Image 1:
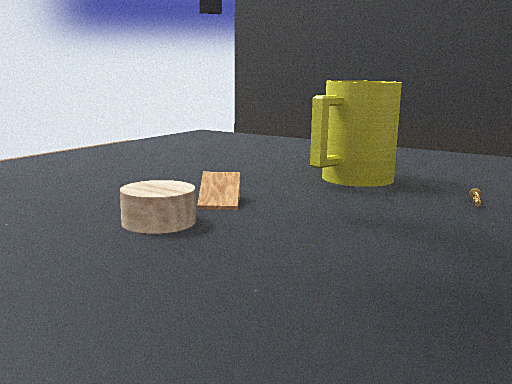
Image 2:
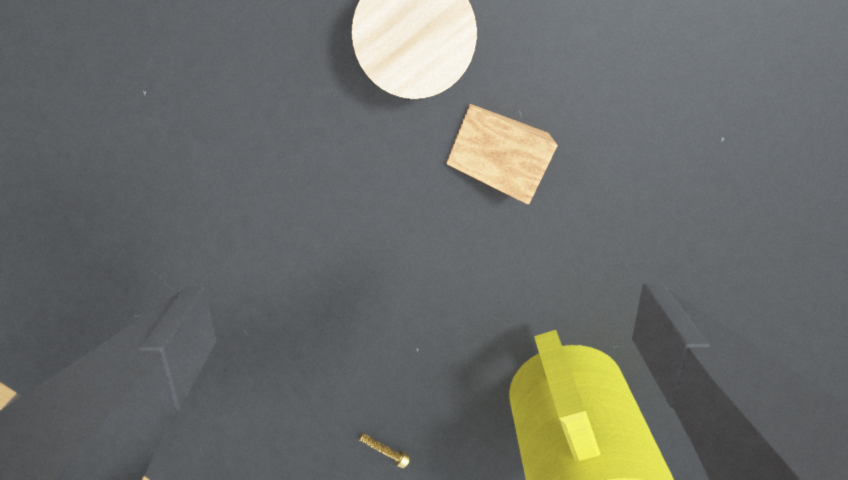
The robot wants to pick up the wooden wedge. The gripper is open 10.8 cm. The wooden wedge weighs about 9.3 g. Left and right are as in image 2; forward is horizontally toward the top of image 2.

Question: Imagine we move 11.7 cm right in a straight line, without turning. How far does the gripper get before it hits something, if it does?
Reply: All the way
